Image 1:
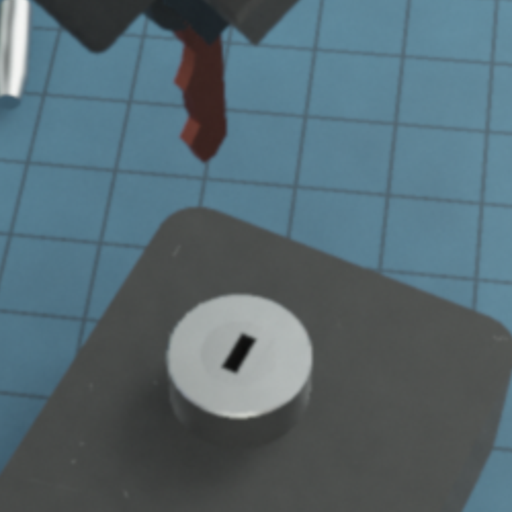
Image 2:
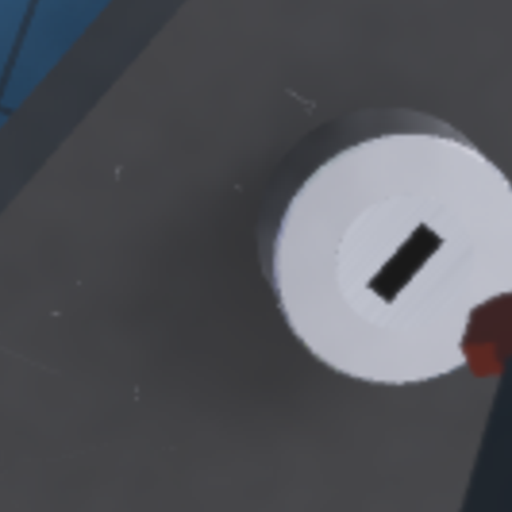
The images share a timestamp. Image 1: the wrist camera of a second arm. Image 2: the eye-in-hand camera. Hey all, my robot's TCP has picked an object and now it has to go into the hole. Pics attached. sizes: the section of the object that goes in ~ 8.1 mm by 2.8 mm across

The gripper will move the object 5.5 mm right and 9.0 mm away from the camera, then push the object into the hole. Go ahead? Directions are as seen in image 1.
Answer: Not yet. That move goes the wrong way. Tilt the object's back end 4° towards the camera, pivoting on its tip. Turn it 21° counterclockwise, as seen from its back end. Move the object 5.5 mm right and 9.0 mm towards the camera. Then slide it straight in.
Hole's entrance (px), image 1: x=239, y=353
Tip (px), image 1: x=204, y=155
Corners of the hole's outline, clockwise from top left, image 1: x=241, y=332, x=257, y=338, x=236, y=374, x=220, y=367
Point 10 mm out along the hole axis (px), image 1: x=239, y=323
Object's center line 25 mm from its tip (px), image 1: x=195, y=42
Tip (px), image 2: x=490, y=317
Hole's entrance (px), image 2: x=405, y=262
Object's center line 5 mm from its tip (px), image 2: x=506, y=333
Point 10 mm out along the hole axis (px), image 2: x=427, y=293
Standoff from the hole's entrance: 46.1 mm
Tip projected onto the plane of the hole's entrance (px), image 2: x=375, y=167
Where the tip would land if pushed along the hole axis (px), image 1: x=208, y=313
